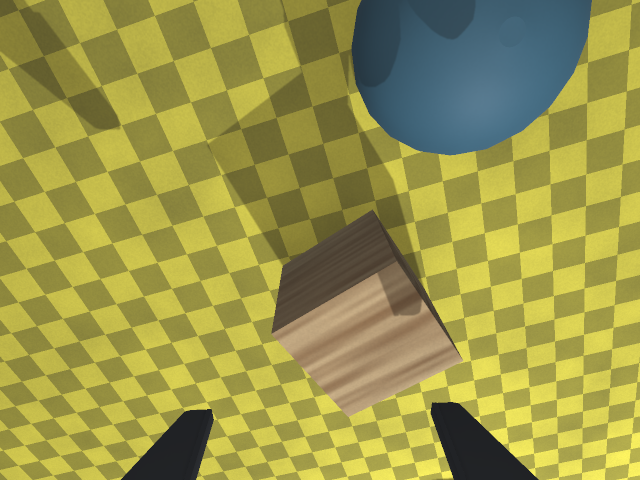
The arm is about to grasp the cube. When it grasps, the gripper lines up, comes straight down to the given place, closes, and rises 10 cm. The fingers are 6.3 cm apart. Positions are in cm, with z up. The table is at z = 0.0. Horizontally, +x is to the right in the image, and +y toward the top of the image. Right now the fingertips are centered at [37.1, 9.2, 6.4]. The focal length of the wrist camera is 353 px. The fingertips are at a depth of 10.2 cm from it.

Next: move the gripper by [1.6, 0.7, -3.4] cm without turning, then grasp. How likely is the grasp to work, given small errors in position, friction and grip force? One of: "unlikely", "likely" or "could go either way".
likely
